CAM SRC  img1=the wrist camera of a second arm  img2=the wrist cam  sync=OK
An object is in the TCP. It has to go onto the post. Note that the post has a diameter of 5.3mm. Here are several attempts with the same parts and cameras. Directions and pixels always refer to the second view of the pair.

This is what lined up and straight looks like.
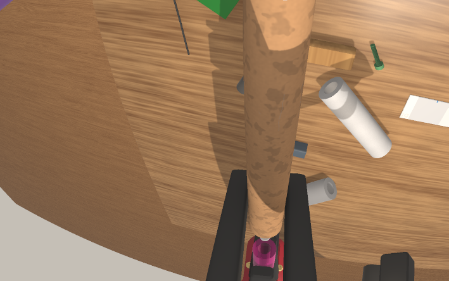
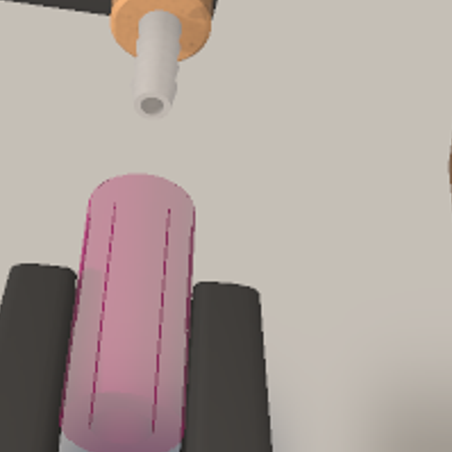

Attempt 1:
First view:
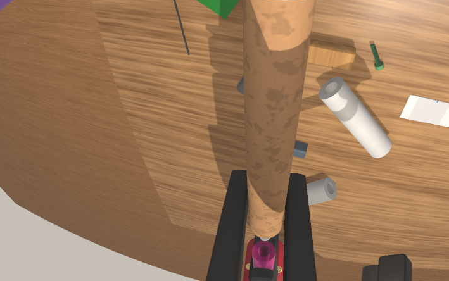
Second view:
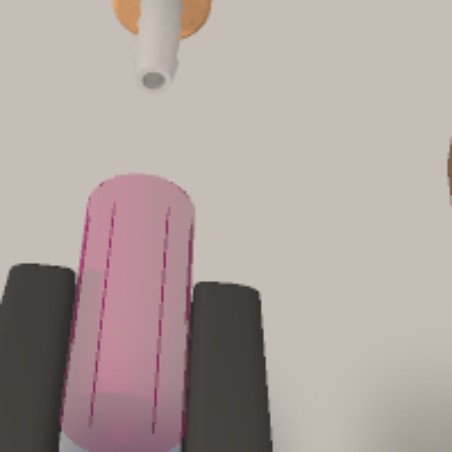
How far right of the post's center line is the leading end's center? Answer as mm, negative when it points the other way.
0.0
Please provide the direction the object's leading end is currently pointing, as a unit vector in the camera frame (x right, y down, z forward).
[0.01, -0.57, 0.82]

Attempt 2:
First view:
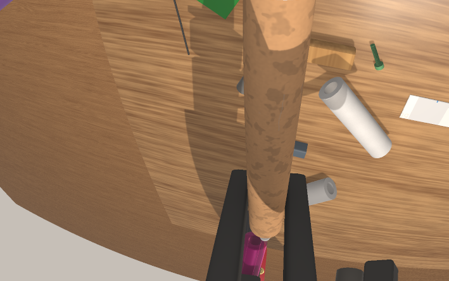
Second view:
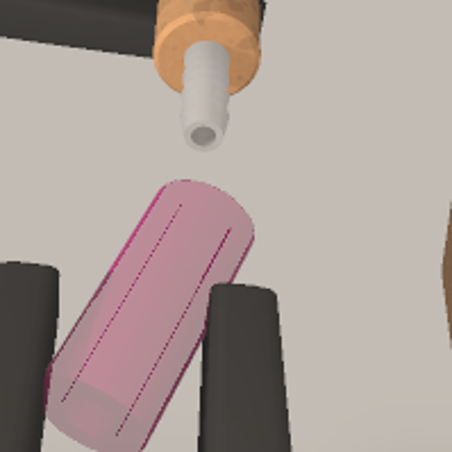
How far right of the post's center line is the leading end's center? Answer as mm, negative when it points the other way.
0.4
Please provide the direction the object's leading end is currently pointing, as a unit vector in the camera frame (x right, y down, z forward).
[0.36, -0.53, 0.77]
